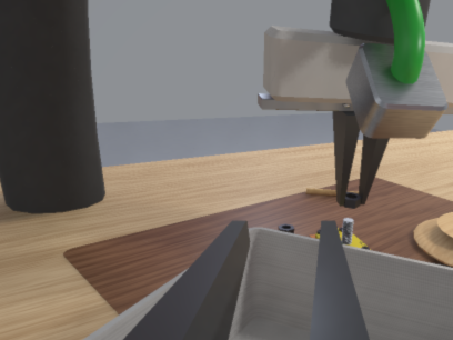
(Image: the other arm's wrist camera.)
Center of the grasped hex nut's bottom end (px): (350, 204)
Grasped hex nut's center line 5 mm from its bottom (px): (351, 198)
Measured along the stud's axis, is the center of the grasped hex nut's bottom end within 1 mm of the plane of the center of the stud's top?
No
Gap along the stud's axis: 12 mm
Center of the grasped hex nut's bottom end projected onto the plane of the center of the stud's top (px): (348, 219)
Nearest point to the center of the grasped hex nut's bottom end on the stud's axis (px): (349, 204)
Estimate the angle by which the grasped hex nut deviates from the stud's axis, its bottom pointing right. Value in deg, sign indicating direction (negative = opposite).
-3.5
